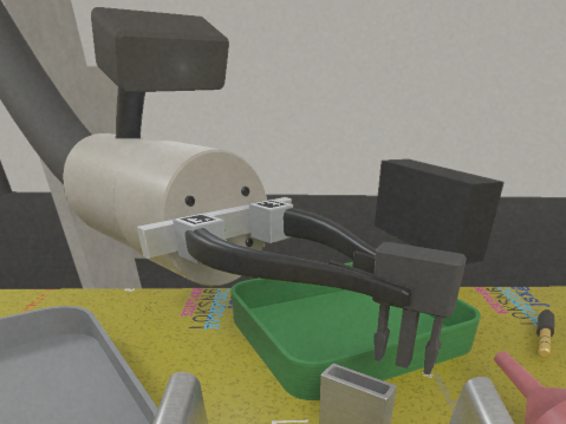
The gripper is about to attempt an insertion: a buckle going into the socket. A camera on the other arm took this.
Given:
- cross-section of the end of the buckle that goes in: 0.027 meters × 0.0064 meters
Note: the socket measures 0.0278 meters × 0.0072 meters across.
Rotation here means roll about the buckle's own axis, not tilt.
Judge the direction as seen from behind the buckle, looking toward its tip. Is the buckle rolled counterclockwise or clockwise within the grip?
counterclockwise

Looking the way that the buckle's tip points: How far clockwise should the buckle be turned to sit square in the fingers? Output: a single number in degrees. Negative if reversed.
16
